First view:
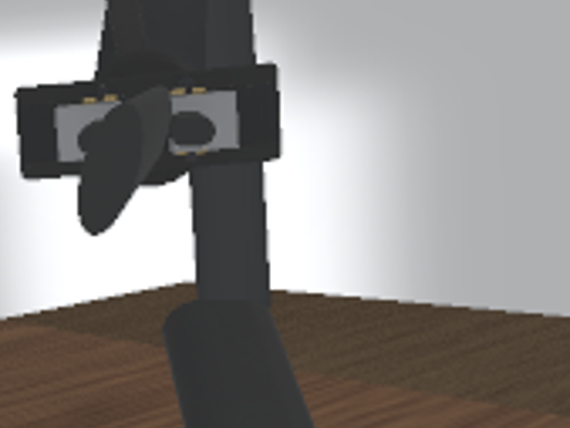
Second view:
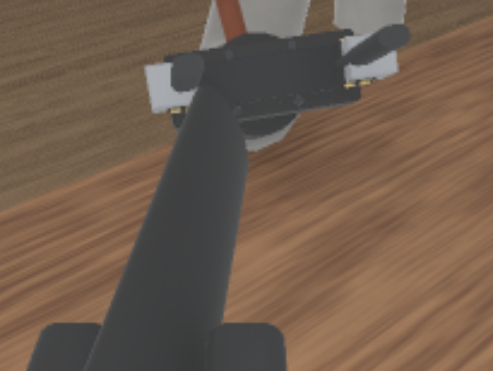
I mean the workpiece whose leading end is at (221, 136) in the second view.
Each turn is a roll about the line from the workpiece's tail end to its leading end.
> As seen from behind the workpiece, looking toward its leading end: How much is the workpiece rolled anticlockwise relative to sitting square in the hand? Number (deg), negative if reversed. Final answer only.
+20
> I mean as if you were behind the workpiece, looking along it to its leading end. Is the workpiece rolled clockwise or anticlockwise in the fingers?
Anticlockwise
